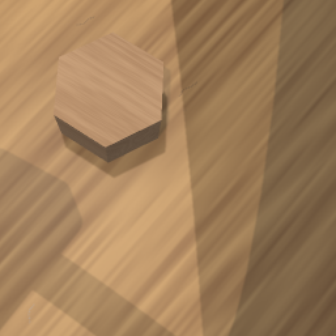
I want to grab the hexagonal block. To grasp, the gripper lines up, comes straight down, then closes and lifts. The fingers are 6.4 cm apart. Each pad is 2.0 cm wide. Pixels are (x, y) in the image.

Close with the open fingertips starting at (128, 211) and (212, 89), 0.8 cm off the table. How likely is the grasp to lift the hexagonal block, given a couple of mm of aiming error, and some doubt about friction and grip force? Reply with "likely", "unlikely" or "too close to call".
unlikely
